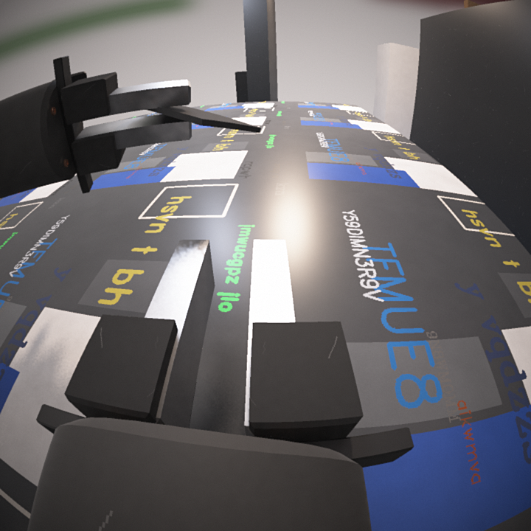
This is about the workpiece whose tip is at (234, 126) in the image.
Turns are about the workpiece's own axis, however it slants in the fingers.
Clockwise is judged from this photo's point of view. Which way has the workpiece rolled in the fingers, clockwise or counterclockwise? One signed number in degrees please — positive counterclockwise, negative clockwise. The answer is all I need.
-18
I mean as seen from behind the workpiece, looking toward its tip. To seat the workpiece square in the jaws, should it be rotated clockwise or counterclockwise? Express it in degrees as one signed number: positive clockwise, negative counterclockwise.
+18
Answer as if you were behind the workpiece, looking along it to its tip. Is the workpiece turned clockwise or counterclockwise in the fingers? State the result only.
Counterclockwise
